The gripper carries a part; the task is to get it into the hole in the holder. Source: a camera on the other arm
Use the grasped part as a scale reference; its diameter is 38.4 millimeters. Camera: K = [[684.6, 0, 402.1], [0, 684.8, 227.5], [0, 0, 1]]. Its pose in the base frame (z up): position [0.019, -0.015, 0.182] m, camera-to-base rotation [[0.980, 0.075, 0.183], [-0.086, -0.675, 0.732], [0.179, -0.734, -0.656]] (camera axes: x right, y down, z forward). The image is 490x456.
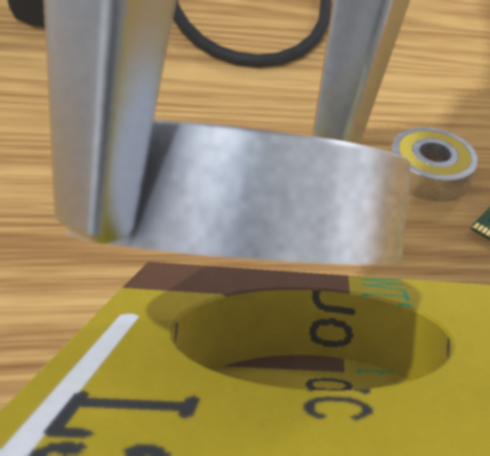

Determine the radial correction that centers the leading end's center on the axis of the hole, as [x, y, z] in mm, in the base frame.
[10.3, 9.4, -5.3]

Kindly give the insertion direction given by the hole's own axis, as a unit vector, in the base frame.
[0.01, -0.50, -0.86]

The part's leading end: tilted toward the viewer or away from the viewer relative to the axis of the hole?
Toward

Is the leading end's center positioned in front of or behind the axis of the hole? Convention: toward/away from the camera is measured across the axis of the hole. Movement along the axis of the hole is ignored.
In front

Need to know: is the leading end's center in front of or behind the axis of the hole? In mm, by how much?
11 mm in front

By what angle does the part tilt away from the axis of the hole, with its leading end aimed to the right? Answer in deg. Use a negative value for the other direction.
-1

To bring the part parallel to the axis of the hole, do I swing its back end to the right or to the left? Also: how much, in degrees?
1° left
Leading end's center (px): [243, 246]
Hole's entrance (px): [316, 328]
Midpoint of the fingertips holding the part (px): [238, 197]
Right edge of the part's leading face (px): [399, 259]
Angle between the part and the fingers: 20°
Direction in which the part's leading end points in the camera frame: [-0.09, 1.00, 0.01]
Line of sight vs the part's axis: 87°
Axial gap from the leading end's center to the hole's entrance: 14 mm
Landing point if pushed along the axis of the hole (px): [237, 356]
